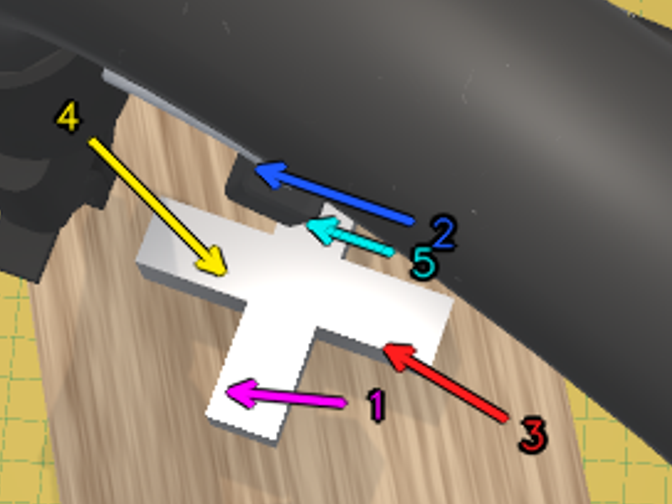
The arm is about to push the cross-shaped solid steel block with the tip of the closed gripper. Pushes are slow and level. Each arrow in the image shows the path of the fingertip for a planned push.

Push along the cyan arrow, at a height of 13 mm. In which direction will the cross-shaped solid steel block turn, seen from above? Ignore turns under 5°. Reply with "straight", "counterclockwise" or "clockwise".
counterclockwise
